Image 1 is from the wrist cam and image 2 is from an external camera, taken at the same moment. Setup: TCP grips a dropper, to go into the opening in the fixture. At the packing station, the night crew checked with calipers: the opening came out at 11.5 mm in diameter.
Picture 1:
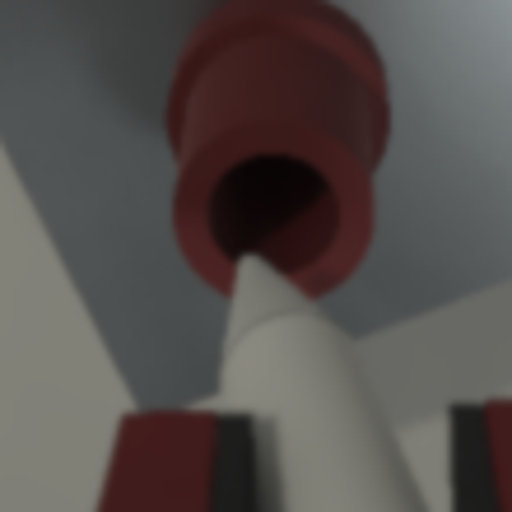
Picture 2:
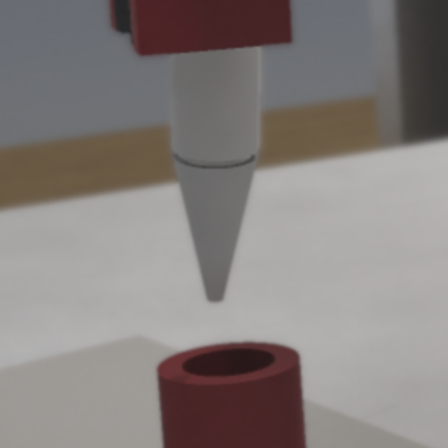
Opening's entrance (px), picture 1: (273, 215)
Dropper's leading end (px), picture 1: (250, 266)
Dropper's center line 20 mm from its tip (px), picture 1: (292, 381)
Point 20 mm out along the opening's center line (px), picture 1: (267, 332)
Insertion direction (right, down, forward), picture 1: [0.02, -0.23, 0.97]
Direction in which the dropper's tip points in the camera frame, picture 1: [-0.16, -0.18, 0.97]
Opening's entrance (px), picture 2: (228, 362)
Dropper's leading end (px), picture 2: (215, 299)
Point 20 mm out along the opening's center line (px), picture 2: (216, 203)
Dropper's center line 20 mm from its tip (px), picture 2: (215, 146)
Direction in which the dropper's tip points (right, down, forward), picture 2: [-0.04, 0.95, 0.31]
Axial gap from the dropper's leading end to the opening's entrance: 7.7 mm
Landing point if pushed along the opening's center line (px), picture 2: (219, 359)
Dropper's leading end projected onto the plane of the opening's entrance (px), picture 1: (253, 224)
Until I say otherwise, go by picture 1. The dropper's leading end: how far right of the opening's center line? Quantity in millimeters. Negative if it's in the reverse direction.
-1.6
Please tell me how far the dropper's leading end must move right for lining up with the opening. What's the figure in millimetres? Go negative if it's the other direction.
1.6
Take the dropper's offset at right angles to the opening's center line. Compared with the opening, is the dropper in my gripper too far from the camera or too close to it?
It's too far from the camera.
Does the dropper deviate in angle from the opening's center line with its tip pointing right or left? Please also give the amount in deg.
Left, 10.4°
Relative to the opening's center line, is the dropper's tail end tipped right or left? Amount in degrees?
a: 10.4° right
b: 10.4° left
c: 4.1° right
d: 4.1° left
a
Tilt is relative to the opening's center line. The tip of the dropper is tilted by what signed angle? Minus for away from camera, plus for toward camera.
-3.7°
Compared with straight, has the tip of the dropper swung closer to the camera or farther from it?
farther
